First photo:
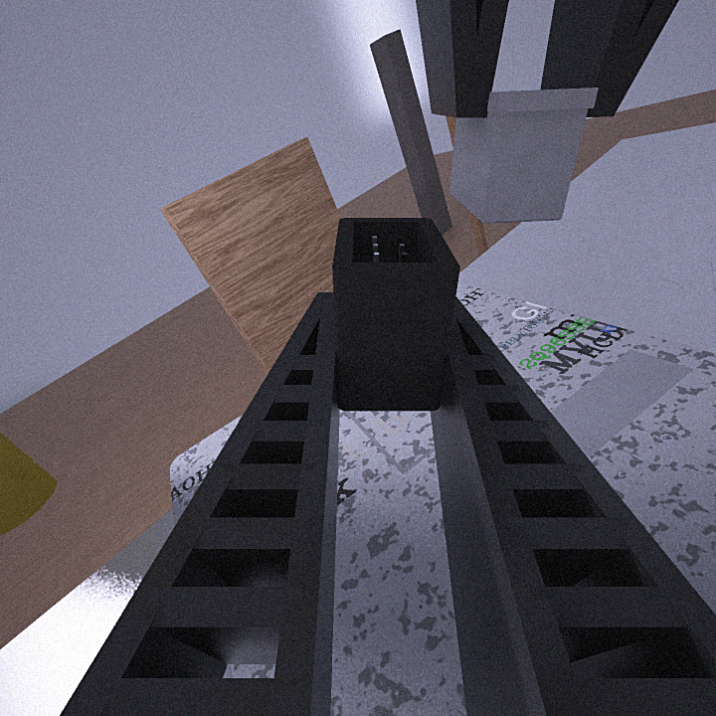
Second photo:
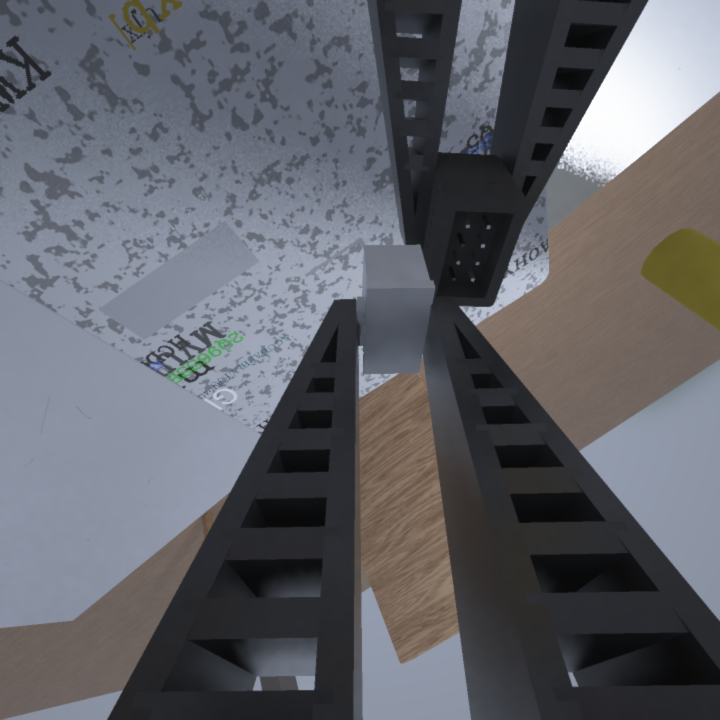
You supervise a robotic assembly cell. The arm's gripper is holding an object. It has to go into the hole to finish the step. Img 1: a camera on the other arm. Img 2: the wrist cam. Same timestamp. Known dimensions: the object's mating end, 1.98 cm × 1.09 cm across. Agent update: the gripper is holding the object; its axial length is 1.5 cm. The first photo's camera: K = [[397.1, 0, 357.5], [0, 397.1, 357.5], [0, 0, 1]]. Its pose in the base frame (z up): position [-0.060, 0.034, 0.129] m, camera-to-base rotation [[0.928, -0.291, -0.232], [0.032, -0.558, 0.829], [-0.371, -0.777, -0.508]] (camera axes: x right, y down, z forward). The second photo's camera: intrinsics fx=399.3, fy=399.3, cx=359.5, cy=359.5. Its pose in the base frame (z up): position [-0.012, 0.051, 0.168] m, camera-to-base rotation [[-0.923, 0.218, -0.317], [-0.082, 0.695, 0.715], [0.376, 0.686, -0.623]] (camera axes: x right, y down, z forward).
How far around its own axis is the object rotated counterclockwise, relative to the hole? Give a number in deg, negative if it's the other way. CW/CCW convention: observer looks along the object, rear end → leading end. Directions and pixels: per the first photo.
2

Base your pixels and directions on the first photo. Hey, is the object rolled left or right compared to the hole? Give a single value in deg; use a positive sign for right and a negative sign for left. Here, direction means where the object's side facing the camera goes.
2

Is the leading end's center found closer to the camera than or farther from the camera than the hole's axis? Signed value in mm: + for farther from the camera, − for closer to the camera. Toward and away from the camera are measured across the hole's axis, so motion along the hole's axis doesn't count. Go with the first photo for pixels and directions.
8.7

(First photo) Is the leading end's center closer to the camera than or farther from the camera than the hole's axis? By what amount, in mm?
8.7 mm farther

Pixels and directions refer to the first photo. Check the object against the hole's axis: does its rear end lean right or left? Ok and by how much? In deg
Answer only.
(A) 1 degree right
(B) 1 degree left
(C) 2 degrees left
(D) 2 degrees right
C

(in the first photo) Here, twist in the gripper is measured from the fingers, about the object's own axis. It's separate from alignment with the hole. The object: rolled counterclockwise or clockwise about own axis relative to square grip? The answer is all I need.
clockwise
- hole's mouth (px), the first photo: [390, 239]
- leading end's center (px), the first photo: [498, 206]
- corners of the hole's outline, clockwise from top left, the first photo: [353, 221], [418, 221], [438, 262], [352, 262]
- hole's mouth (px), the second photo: [471, 258]
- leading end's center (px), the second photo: [388, 286]
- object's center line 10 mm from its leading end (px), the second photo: [392, 317]
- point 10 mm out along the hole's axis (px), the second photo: [482, 287]
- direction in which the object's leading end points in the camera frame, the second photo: [-0.04, -0.73, 0.69]
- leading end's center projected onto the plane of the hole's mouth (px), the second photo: [387, 276]
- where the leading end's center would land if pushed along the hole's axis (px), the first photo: [493, 229]

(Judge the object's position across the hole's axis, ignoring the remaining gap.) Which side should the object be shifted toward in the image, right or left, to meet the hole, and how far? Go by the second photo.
Right, 17.9 mm

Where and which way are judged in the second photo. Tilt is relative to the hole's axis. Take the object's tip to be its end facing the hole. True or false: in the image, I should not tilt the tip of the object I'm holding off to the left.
True

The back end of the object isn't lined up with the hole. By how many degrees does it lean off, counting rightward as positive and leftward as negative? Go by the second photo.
+2°
